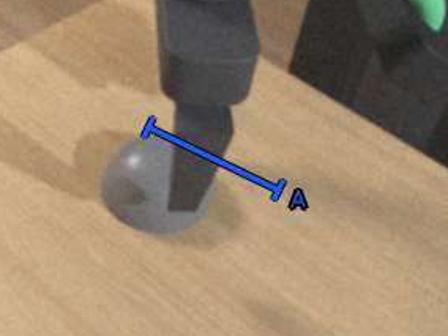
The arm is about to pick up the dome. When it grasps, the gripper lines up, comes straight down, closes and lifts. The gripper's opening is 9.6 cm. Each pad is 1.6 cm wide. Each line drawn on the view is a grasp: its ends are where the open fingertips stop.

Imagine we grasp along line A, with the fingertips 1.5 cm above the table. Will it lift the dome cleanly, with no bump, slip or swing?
No.
